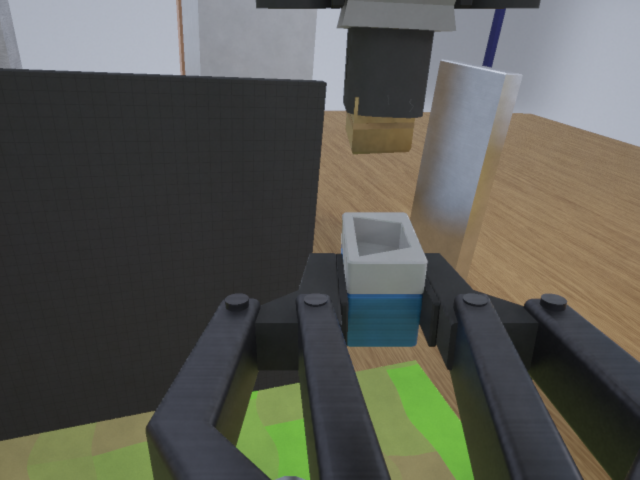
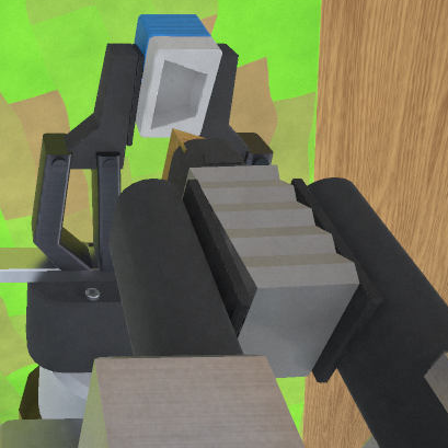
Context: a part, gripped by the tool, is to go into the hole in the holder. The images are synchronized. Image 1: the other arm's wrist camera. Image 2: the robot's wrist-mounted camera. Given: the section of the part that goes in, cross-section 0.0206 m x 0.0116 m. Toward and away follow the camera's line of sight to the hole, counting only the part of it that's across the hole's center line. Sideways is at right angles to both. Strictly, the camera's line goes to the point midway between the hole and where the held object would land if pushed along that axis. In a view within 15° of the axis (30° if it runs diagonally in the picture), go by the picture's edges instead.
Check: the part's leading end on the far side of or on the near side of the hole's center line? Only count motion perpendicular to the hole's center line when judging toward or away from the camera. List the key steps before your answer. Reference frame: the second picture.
The second picture: leading end at [187, 162], hole at [179, 96]
The first picture: leading end at [376, 144], hole at [380, 234]
Let g be the gap along the axis, d the offset away from the second picture's camera, and s the offset to the right in the second picture
s ≈ -5.1 mm
In the second picture it looks 15.1 mm out along the axis: 0.56 g + 0.83 d + 0.02 s = 15.1
In the first picture it looks 18.2 mm out along the axis: 0.9 g - 0.34 d + 0.29 s = 18.2
Solving: g = 22.9 mm, d = 2.8 mm
Final answer: Far side
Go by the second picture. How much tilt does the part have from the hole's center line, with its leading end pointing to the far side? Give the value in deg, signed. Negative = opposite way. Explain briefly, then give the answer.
If it were straight, the part would be seen about 40° from end-on
It's seen about 39° from end-on
Its tail end leans 40 - 39 = 1° to the near side, so its leading end points to the far side
Final answer: 1
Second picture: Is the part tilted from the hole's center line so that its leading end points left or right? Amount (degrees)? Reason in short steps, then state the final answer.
Leading end at [187, 162]
50 mm back along its center line: [277, 322]
If it were straight, that would be at [261, 331]
The difference has a component of 19.0 px right
At about 6.06 px/mm, that's 19.0 / 6.06 = 3.1 mm
Its tail end leans asin(3.1 / 50) = 4° that way, so its leading end points left
Final answer: Left, 4 degrees
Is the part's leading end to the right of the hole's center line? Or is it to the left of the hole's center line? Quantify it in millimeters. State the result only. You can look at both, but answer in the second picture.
Left, 5.1 mm
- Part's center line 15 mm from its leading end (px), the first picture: [384, 64]
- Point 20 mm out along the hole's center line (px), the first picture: [386, 151]
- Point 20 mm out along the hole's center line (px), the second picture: [200, 138]
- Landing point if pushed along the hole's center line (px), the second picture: [165, 112]
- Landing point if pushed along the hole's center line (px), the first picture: [370, 244]
